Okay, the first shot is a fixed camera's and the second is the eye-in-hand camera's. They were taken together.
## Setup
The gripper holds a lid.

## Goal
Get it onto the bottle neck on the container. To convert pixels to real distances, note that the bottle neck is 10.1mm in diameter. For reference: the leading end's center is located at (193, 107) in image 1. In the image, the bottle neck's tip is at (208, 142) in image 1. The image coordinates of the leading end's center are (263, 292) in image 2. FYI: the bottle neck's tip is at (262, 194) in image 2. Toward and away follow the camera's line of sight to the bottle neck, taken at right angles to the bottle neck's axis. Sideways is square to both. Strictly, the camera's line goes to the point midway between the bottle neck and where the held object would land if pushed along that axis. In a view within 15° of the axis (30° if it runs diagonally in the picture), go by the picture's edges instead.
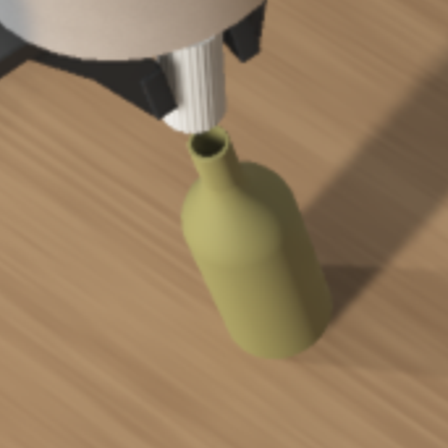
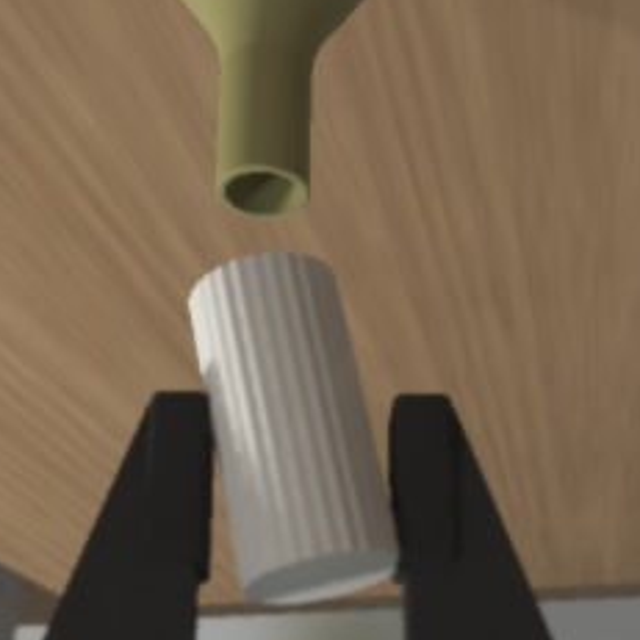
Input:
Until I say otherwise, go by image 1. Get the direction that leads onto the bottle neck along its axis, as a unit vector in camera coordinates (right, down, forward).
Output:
[0.03, 0.47, 0.88]

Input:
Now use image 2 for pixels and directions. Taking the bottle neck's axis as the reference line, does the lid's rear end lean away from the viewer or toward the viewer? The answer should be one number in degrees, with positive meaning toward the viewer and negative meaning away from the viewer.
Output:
2

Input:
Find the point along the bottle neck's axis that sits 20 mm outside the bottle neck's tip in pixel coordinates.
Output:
(257, 364)

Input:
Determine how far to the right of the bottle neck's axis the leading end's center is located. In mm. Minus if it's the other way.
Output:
0.4

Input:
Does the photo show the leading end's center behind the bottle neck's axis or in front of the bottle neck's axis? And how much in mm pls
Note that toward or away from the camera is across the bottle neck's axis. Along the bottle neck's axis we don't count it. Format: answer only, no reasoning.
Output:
In front, 2.1 mm

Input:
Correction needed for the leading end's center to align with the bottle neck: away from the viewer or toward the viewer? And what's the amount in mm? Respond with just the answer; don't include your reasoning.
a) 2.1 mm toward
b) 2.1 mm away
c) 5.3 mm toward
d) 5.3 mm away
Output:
b

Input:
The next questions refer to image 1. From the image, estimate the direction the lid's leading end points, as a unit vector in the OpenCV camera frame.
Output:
[-0.12, 0.59, 0.80]

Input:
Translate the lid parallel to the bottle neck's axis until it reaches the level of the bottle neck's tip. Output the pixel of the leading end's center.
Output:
(205, 135)

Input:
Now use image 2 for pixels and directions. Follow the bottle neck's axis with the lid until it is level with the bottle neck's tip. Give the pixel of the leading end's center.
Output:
(266, 183)

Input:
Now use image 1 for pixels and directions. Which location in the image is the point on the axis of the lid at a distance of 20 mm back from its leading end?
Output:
(189, 52)

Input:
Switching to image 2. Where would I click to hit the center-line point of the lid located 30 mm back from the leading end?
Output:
(321, 573)

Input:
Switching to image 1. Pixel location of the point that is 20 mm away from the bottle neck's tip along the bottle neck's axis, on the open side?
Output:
(190, 99)
